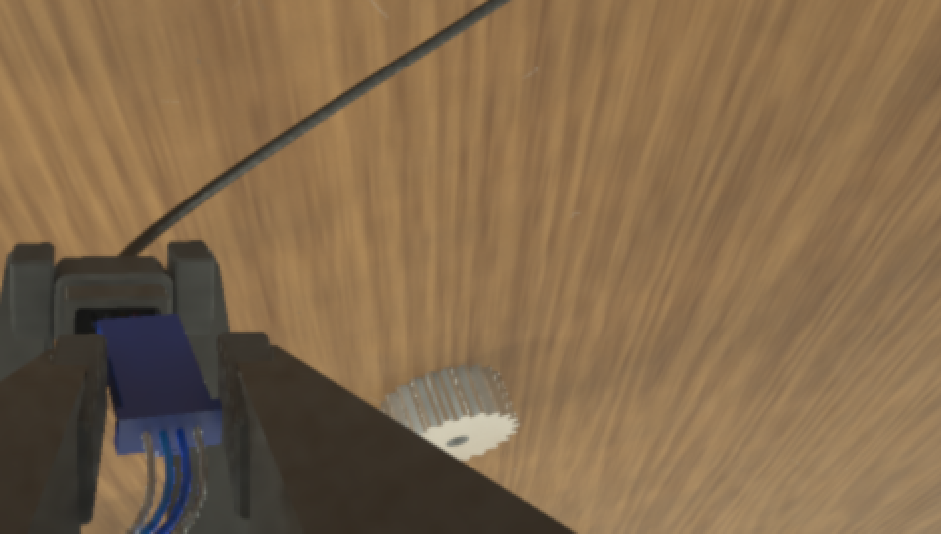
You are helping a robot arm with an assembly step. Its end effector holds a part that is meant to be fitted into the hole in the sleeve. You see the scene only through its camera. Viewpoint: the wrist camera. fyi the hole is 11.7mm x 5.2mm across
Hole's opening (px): (117, 326)
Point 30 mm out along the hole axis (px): (134, 390)
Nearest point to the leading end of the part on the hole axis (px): (118, 330)
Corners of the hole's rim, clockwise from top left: (75, 308), (160, 306), (160, 344), (74, 346)
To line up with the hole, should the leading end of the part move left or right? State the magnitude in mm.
Left, 2 mm
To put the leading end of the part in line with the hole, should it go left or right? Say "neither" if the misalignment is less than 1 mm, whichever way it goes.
Left
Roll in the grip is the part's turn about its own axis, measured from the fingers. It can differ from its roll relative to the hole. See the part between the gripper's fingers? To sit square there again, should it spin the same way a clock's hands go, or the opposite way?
It should spin the opposite way to a clock's hands, by 5°.
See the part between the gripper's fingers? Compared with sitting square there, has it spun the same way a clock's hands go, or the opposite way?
It has spun the same way as a clock's hands, by 5°.
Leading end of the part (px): (137, 329)
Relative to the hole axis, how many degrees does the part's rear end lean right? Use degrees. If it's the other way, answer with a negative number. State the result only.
7
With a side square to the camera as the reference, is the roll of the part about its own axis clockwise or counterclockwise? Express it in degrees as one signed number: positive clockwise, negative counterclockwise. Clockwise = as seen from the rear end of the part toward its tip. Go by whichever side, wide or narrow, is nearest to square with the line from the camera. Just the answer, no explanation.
19
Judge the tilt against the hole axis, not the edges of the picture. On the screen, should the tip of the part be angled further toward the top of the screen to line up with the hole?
No
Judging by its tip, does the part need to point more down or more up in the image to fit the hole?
down
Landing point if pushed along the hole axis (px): (136, 325)
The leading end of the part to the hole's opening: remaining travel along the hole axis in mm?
Can't tell exactly when looking along the axis: roughly 0 to 13 mm. A look from the side would help.
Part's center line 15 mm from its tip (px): (161, 403)
